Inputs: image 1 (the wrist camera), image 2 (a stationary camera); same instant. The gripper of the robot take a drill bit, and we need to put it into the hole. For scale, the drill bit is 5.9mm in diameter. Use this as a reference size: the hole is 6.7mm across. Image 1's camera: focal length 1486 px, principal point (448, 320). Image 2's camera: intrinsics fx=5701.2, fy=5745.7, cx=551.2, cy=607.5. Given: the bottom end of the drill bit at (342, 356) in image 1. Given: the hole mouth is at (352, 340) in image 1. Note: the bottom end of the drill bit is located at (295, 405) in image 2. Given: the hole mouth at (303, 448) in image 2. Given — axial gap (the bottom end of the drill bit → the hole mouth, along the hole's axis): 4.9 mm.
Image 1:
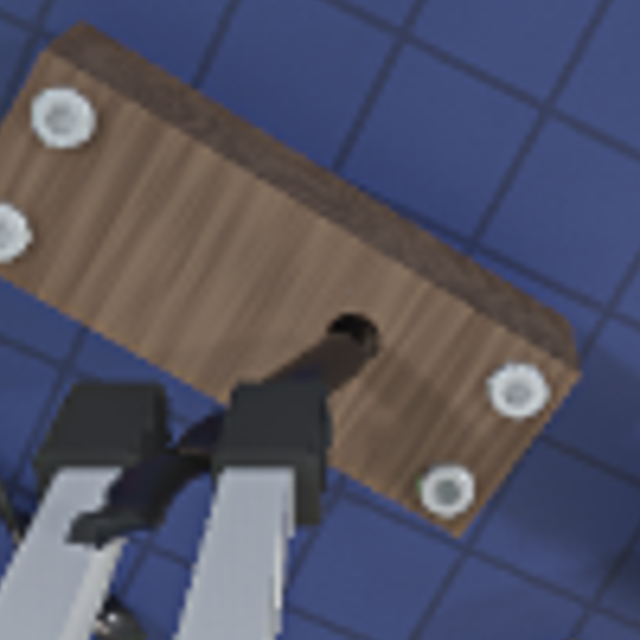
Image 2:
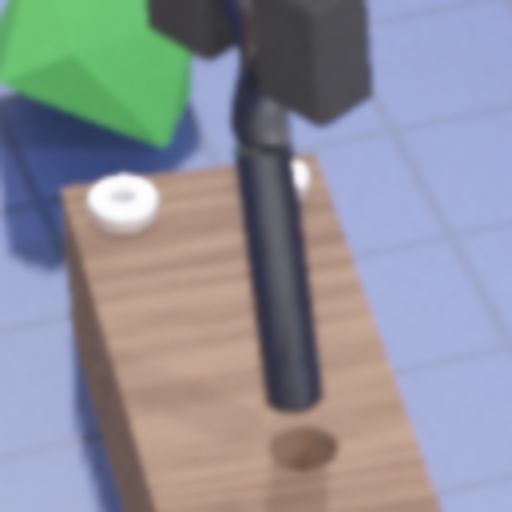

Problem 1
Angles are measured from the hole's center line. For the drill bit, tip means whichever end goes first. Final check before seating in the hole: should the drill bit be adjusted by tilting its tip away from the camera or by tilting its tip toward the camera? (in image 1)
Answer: It should be adjusted by tilting its tip 5.1° toward the camera.
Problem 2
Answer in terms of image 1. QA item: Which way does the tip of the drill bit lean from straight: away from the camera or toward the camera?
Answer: The tip leans 5.1° away from the camera.
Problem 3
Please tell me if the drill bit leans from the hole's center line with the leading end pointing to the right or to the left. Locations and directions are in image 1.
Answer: Right
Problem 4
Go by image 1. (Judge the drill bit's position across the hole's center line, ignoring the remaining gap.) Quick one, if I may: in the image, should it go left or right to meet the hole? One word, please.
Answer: right
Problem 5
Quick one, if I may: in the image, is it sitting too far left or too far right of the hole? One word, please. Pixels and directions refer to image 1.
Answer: left
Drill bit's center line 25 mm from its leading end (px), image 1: (258, 416)
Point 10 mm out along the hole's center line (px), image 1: (346, 373)
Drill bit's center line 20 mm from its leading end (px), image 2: (271, 211)
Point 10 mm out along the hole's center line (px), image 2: (300, 367)
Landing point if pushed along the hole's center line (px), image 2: (296, 444)
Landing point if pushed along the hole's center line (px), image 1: (344, 340)
